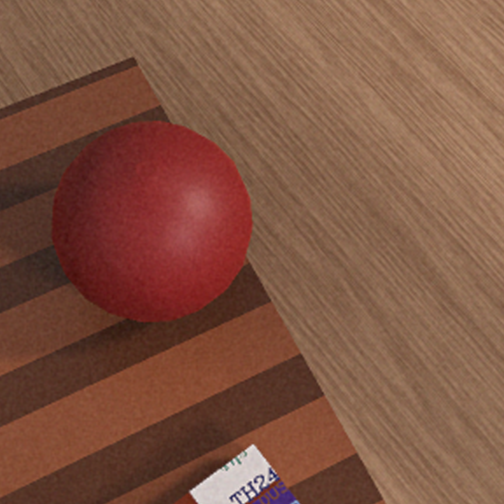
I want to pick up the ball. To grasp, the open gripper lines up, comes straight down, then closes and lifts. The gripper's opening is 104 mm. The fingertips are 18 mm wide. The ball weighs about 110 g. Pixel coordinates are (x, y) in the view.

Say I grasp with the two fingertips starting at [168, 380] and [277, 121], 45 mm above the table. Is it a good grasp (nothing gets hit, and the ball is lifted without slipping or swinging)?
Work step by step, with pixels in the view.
Way in: clear.
The fingers overlap it by 18 mm from their tips.
They meet a corner or a slope.
That's too steep for friction to hold.
Answer: No
